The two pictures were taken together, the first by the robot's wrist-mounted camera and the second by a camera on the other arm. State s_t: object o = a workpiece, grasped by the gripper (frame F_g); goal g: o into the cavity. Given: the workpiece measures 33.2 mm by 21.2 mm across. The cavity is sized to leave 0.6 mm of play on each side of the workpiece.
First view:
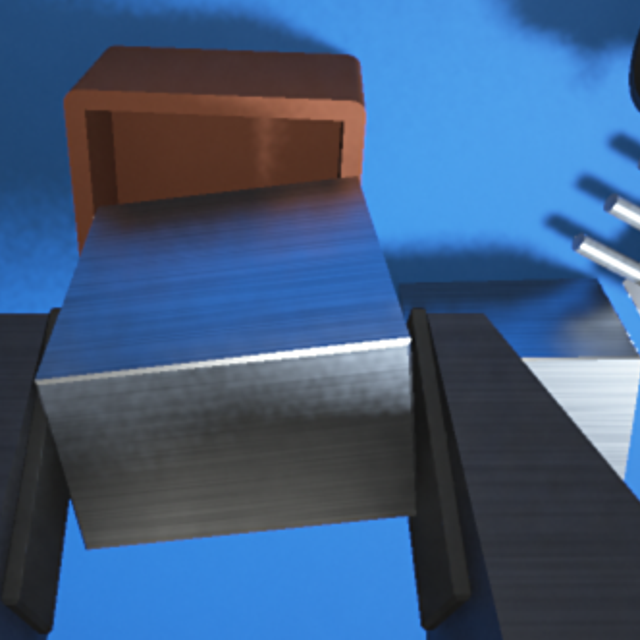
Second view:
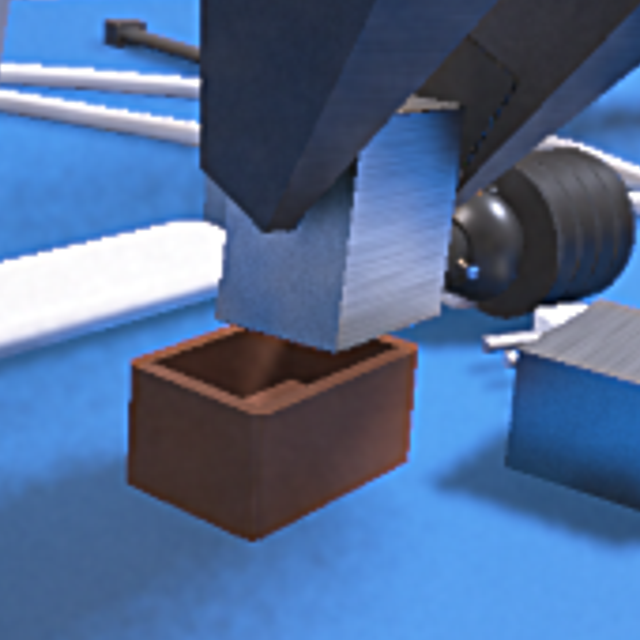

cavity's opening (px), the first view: (214, 191)
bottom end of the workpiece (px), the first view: (238, 261)
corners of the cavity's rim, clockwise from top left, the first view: (84, 109), (344, 120), (334, 267), (97, 254)
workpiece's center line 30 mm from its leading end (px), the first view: (237, 418)
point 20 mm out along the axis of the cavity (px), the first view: (190, 269)
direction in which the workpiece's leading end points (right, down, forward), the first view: [-0.02, -0.42, 0.91]
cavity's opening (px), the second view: (279, 354)
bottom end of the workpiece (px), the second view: (331, 318)
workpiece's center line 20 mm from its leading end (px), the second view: (346, 193)
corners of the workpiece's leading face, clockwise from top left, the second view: (214, 321), (328, 287), (439, 315), (335, 354)
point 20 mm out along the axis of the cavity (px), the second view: (286, 233)
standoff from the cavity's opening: 6.9 mm
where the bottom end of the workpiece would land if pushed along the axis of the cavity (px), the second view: (328, 359)
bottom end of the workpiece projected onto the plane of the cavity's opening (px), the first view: (243, 235)
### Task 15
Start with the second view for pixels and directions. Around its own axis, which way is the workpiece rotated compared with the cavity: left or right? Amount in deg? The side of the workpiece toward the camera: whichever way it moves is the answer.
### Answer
right, 8 degrees
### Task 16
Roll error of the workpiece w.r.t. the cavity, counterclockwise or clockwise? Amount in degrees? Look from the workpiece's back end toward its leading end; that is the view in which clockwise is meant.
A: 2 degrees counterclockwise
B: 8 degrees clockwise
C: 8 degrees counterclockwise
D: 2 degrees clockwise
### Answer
C
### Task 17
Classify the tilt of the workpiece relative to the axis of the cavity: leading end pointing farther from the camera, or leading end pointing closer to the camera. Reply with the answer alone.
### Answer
closer
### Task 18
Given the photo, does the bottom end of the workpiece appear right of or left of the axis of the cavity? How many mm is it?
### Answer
right, 7.8 mm
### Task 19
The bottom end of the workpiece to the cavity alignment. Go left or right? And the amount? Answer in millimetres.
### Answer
left, 7.8 mm
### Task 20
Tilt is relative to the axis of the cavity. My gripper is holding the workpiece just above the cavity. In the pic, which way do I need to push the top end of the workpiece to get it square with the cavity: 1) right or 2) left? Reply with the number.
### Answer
2
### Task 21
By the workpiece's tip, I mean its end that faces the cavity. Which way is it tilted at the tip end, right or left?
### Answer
left
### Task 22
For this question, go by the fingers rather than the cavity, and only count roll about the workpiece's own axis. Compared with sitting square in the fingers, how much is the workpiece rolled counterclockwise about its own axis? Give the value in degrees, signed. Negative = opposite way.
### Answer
8
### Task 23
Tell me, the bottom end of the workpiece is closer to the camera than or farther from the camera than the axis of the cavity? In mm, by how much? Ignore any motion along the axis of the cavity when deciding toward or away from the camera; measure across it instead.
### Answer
closer, 1.0 mm
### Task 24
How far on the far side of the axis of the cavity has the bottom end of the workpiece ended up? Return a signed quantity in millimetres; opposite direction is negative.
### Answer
-1.0
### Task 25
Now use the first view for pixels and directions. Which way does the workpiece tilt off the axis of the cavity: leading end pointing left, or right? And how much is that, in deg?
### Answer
left, 6 degrees
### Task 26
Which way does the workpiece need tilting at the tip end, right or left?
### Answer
Right
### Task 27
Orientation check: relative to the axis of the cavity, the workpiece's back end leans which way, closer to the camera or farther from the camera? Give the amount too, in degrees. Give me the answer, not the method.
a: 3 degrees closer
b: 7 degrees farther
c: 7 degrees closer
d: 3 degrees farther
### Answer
a
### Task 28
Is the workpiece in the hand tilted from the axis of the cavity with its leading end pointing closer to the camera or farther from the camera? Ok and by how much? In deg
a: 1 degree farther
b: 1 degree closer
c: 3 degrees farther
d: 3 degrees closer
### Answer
c
